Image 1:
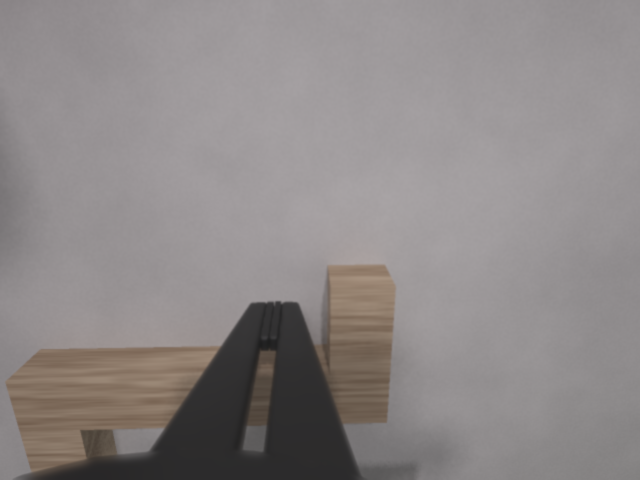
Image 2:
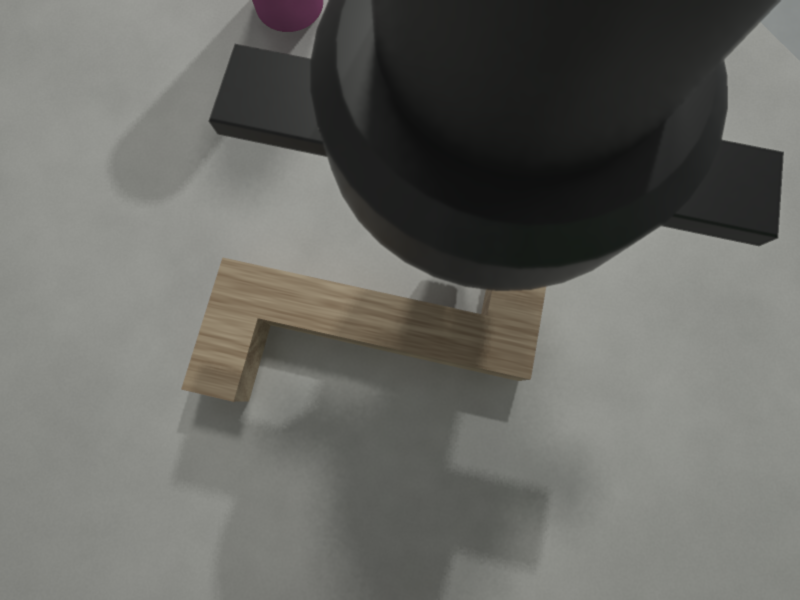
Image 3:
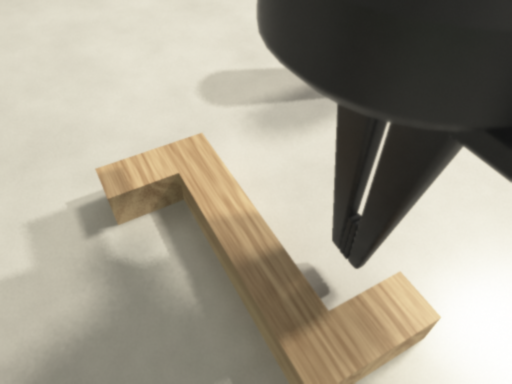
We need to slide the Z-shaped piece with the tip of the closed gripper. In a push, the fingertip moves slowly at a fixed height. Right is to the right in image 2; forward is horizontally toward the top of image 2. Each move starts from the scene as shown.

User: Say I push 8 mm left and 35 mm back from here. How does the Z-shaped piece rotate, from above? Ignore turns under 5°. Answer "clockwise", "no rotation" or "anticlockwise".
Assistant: clockwise

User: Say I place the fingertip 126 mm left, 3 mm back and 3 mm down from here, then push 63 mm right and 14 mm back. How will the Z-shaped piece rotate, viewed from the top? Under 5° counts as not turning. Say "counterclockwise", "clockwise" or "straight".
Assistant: straight

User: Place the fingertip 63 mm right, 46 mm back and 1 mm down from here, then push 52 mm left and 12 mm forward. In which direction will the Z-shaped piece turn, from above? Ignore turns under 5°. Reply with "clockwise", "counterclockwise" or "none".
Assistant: none
